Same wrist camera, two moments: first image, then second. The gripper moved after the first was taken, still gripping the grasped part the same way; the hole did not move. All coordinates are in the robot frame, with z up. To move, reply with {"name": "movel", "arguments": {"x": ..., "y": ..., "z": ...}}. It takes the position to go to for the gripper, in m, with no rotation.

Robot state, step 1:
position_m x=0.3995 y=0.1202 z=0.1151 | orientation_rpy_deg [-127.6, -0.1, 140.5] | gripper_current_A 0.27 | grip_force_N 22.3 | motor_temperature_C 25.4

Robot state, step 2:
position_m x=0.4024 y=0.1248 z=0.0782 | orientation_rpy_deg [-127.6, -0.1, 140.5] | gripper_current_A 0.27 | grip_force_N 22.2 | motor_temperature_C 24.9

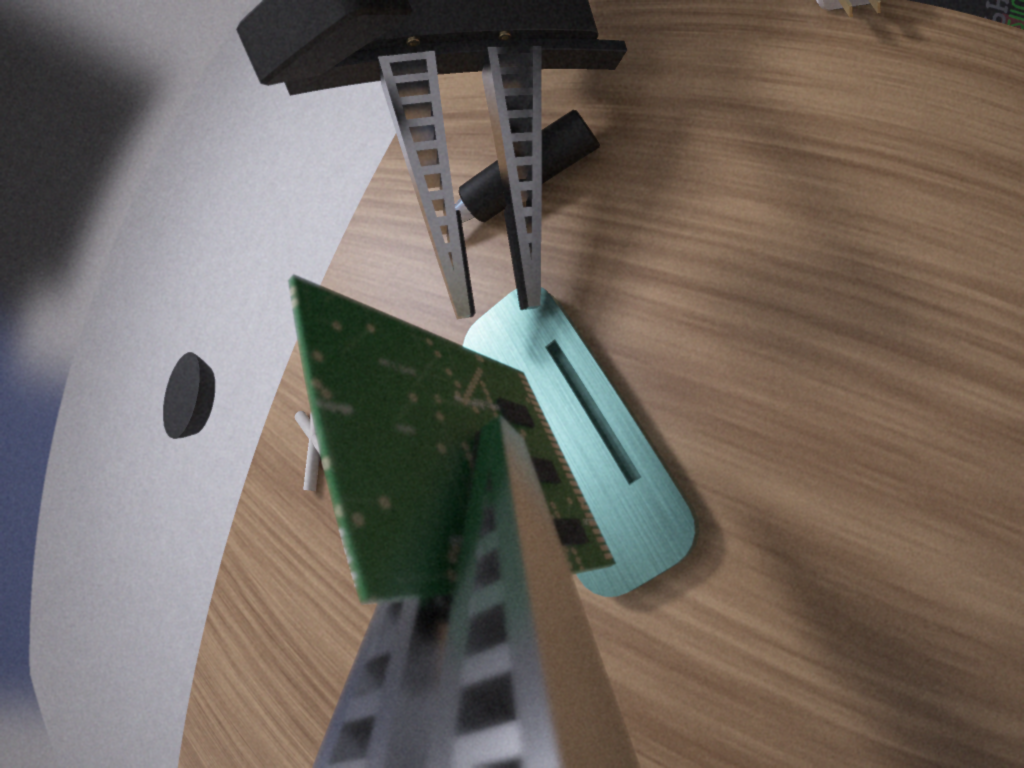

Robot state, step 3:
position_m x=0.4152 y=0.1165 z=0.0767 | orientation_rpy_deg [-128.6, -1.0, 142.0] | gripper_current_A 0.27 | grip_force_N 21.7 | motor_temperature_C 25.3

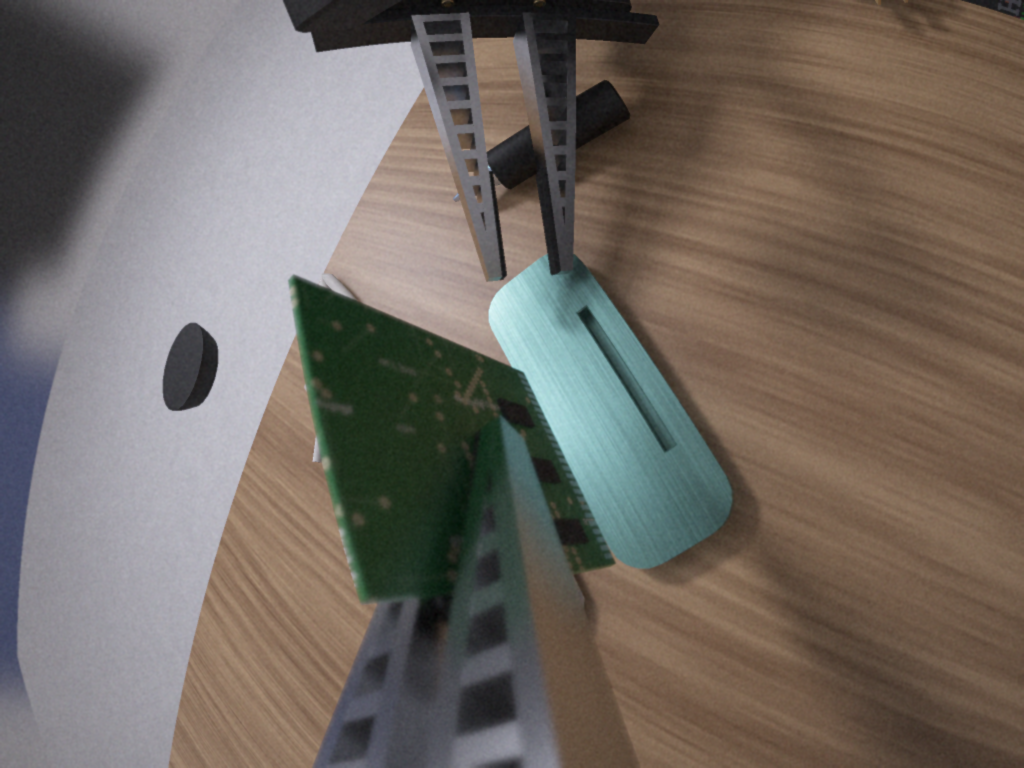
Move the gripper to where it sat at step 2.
{"name": "movel", "arguments": {"x": 0.4024, "y": 0.1248, "z": 0.0782}}
